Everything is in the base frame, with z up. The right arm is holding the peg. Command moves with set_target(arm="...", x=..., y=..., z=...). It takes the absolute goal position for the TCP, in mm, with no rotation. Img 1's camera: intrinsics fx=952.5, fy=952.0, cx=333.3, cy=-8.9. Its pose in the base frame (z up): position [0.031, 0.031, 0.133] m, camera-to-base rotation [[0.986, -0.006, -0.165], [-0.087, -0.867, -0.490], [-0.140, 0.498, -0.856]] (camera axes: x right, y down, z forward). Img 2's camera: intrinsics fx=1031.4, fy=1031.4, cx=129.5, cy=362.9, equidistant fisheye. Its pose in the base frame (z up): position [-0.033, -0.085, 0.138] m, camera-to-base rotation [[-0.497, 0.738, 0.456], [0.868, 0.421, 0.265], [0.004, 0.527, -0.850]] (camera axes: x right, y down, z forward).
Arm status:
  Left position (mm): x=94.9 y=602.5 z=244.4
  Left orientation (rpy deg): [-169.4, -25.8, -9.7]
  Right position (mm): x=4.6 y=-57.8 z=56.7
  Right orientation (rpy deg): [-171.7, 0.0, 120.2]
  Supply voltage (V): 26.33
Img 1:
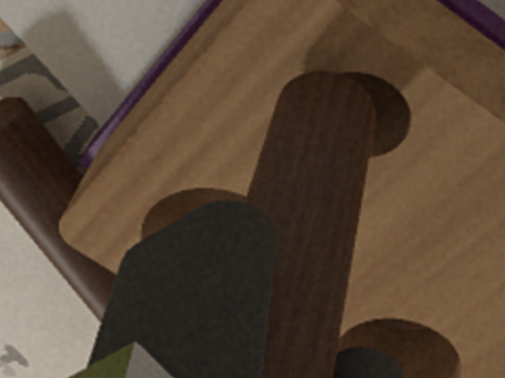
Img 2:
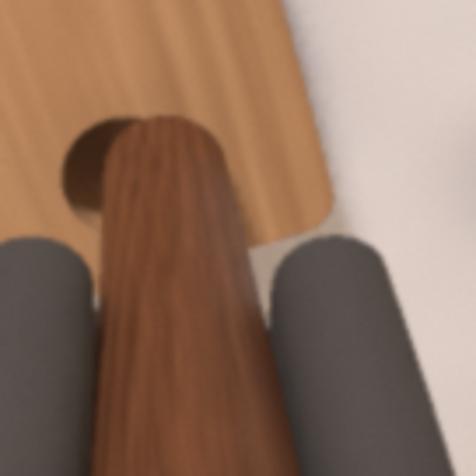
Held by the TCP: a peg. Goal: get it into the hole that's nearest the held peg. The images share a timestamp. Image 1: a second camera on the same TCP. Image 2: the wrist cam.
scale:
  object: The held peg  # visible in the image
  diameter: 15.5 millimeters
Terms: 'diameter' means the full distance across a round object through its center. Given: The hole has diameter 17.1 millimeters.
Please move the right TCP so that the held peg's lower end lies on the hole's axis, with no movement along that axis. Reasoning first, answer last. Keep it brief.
Now at x=4.6 y=-57.8 z=56.7
Move by x=4.3 y=-3.2 z=0.0
x: 4.6 + 4.3 = 8.9
y: -57.8 - 3.2 = -61.0
z: 56.7 + 0.0 = 56.7
Final answer: set_target(arm="right", x=8.9, y=-61.0, z=56.7)
